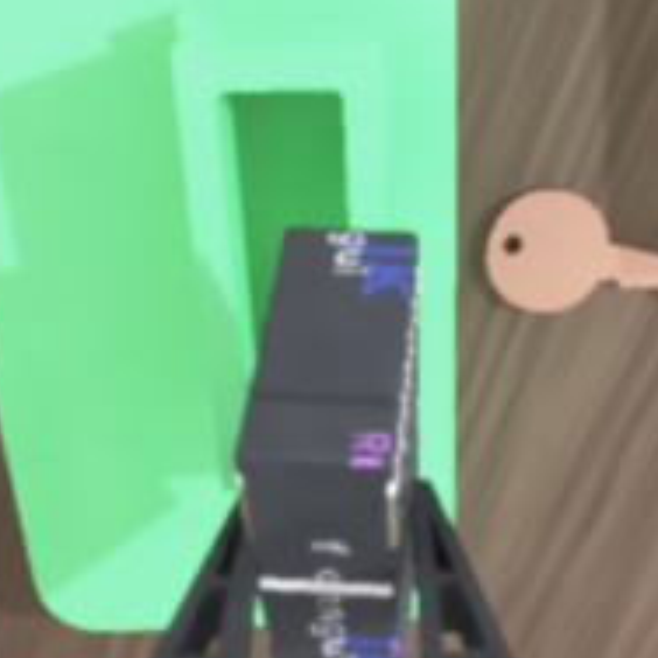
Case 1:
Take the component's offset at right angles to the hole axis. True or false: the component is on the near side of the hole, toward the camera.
False
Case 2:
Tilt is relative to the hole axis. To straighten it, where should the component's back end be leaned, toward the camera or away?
It should be leaned toward the camera.
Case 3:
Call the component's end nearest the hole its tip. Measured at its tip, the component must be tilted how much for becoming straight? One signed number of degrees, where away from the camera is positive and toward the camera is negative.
+21°
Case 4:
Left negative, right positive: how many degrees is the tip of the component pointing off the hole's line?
4°
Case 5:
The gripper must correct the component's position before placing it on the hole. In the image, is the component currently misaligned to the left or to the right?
To the right
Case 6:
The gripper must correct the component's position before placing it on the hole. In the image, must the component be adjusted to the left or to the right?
To the left
